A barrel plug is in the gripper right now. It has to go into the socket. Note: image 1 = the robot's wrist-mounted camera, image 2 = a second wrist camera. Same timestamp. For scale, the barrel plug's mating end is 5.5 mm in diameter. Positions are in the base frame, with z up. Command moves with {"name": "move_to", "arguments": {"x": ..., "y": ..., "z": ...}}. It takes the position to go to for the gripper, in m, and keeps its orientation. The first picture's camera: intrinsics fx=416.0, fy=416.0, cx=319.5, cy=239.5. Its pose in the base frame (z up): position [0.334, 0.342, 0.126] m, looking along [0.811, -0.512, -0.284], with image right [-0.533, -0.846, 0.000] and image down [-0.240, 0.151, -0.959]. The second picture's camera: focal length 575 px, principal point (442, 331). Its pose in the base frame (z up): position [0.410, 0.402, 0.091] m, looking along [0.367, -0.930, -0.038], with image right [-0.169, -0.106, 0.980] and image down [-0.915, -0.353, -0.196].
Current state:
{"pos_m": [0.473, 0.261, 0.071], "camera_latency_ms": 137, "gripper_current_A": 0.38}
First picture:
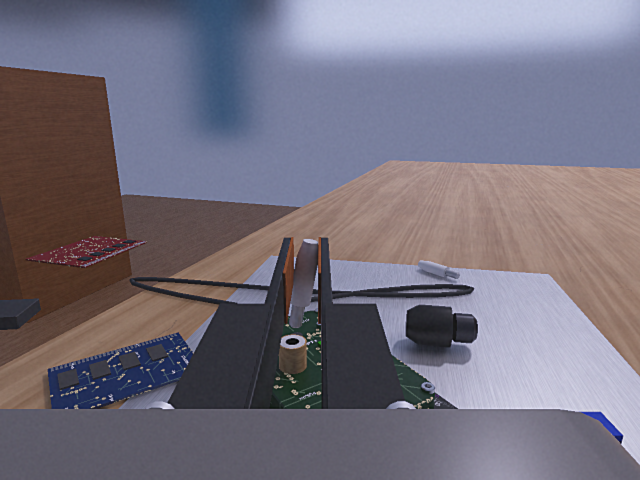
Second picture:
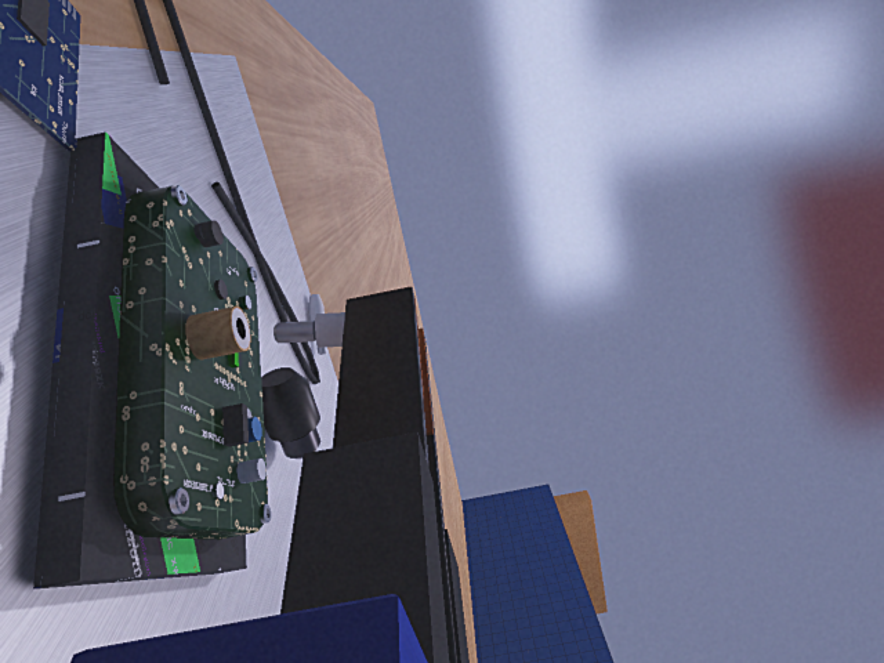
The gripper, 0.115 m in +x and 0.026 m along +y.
{"name": "move_to", "arguments": {"x": 0.588, "y": 0.287, "z": 0.071}}
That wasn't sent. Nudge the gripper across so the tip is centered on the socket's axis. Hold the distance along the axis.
{"name": "move_to", "arguments": {"x": 0.477, "y": 0.260, "z": 0.071}}
